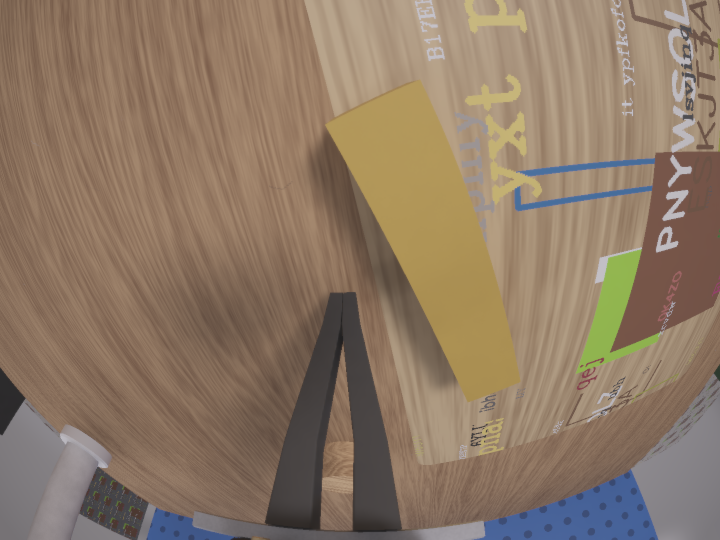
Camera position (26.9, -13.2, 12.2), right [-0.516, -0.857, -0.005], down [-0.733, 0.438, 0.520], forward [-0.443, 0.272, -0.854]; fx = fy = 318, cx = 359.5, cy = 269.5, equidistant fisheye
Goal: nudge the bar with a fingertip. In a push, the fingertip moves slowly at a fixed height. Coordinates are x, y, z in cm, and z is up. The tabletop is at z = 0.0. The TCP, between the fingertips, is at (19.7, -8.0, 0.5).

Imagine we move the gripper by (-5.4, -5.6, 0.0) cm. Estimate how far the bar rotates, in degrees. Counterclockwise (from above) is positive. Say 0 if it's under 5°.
22
